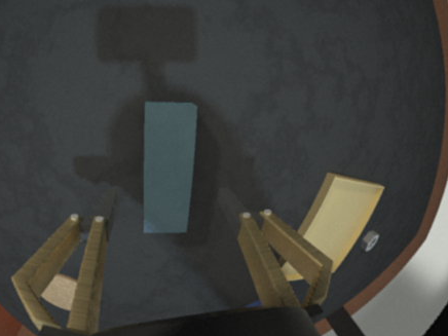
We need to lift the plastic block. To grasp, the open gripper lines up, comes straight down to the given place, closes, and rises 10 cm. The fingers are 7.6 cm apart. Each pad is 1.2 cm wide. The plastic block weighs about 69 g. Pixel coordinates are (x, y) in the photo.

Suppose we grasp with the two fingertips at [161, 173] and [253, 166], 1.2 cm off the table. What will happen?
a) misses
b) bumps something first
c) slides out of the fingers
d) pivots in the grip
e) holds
b
